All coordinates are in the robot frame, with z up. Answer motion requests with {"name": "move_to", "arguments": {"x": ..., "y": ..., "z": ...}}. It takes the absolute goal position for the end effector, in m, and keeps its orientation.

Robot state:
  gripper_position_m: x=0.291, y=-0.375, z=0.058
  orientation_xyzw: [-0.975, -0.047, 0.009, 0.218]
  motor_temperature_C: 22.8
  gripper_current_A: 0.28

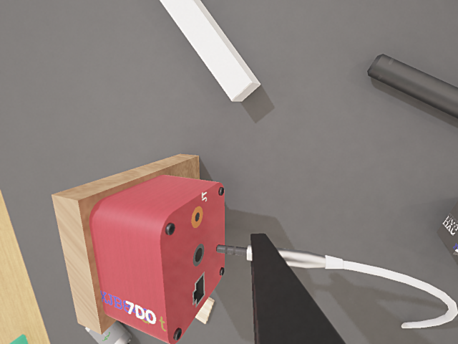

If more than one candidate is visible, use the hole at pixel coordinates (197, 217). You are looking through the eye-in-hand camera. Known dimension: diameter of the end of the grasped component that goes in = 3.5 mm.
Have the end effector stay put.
{"name": "move_to", "arguments": {"x": 0.291, "y": -0.375, "z": 0.058}}
